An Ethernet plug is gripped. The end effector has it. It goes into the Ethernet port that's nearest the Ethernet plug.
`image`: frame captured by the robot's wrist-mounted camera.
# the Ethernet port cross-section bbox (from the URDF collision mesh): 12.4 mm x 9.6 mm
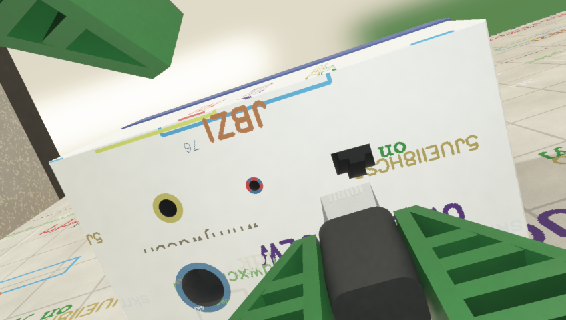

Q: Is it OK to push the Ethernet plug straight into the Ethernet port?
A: No. Tilt the Ethernet plug's rear end 10° left and 5° to the near side, pivoting on its tip. Move the Ethernet plug 1 mm right and 1 mm to the far side. Then guide it straight in.
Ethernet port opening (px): [353, 159]
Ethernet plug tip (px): [348, 201]
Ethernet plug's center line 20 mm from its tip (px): [363, 253]
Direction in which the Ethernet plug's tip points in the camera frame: [0.01, -0.39, 0.92]
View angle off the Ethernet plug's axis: 30°
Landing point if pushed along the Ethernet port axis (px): [351, 155]
